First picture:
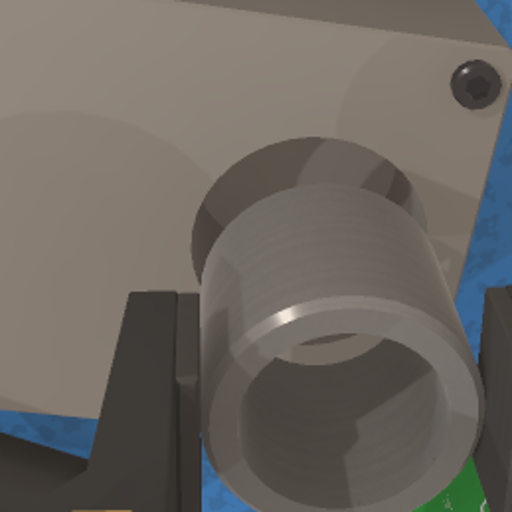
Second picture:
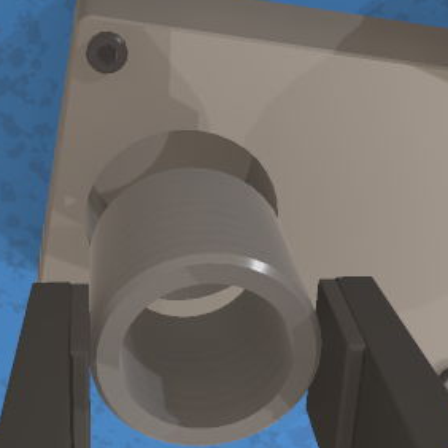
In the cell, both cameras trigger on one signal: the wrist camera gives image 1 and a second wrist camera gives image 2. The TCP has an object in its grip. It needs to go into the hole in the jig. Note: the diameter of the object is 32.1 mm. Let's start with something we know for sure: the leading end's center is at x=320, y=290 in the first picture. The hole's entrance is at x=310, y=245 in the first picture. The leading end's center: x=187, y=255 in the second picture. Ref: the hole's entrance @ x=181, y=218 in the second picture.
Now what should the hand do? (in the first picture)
It's lined up and straight, so slide it straight in.
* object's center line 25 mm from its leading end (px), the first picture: x=343, y=417
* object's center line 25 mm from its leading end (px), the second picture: x=205, y=353
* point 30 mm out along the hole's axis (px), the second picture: x=201, y=322
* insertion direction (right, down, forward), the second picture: [-0.05, -0.35, 0.93]
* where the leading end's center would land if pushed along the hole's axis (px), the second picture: x=180, y=219
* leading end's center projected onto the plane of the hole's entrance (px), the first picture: x=311, y=243
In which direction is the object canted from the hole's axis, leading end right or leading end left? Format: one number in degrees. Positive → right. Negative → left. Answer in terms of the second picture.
0
